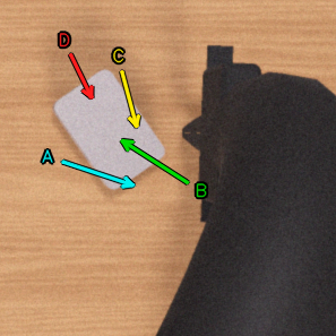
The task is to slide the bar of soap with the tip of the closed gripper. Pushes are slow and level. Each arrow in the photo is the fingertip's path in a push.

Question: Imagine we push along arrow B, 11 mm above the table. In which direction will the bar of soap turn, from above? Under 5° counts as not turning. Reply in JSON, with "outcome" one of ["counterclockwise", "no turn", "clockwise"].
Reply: {"outcome": "no turn"}

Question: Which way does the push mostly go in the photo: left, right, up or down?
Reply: left
